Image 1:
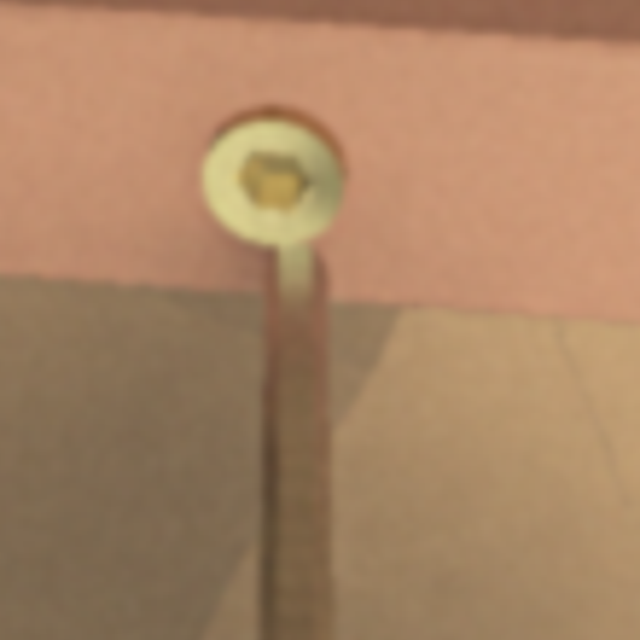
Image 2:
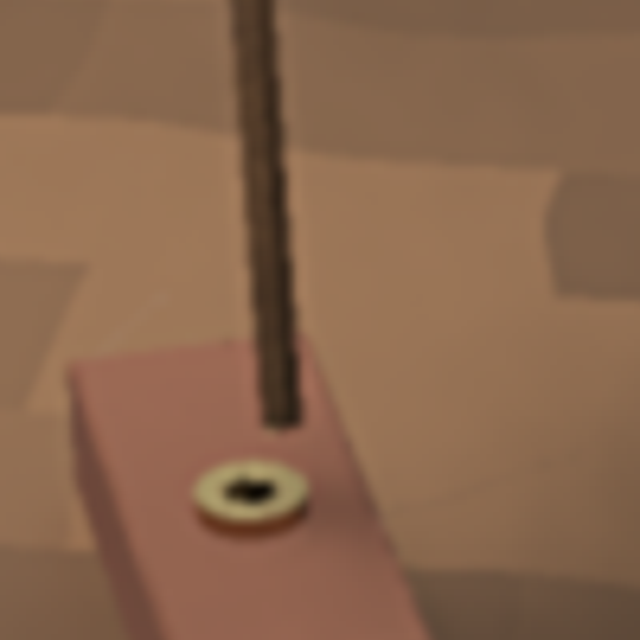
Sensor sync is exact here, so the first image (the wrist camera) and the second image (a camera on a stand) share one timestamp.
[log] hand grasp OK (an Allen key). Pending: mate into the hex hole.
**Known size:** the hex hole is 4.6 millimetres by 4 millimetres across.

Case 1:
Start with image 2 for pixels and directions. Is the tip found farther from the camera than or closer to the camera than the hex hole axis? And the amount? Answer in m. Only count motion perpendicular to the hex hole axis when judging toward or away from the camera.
Farther, 0.0025 m

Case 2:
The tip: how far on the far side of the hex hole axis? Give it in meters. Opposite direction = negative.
+0.0025
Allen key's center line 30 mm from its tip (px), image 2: (255, 53)
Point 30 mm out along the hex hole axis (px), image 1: (186, 486)
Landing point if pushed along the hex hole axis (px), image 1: (305, 228)
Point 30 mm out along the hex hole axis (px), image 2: (236, 140)
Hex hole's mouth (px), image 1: (273, 183)
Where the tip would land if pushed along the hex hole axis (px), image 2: (283, 472)
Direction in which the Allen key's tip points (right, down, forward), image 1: [0.00, -0.37, 0.93]
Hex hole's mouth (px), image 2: (251, 489)

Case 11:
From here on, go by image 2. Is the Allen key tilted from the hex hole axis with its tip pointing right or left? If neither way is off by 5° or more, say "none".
none
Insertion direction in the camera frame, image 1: [0.14, -0.37, 0.92]
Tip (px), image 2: (281, 425)
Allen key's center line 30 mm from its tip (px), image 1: (296, 589)
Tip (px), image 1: (296, 264)

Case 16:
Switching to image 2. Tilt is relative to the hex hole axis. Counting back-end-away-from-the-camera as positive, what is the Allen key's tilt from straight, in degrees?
8 degrees

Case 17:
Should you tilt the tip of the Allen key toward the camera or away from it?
away

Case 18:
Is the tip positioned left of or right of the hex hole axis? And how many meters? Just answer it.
Right, 0.0026 m

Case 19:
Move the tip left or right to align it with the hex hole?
Left

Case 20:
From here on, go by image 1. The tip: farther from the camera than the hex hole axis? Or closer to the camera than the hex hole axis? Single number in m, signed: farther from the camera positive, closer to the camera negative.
+0.0024
